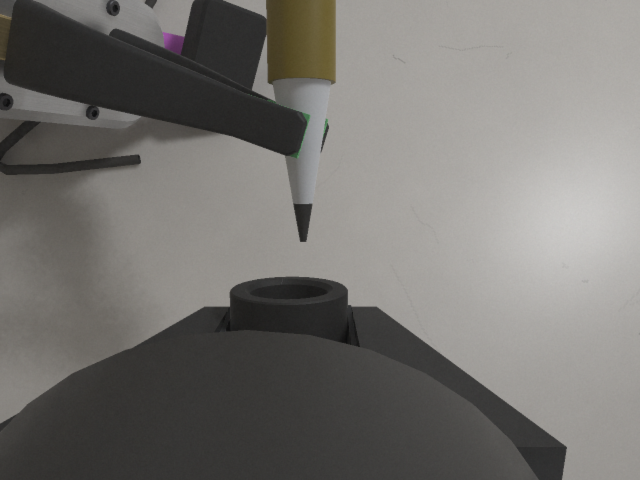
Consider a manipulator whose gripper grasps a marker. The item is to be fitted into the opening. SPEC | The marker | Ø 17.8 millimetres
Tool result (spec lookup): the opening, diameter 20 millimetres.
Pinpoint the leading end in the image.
(303, 241)
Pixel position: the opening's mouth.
(289, 288)
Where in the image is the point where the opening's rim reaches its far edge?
(289, 280)
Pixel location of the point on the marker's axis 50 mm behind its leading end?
(301, 51)
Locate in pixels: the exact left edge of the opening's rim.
(249, 288)
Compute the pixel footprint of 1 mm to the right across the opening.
3.9
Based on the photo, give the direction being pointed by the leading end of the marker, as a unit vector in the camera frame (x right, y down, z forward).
[0.00, 0.99, 0.15]
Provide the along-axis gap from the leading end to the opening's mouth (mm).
10.4 mm
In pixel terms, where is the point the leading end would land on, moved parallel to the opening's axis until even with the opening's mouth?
(303, 278)
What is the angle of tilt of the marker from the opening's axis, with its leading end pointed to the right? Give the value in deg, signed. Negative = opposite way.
0.3
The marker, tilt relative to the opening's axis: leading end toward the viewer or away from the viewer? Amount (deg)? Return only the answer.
Away, 0.7°
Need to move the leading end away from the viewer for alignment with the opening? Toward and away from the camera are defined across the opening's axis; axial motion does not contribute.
No
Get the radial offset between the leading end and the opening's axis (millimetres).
12.0 mm
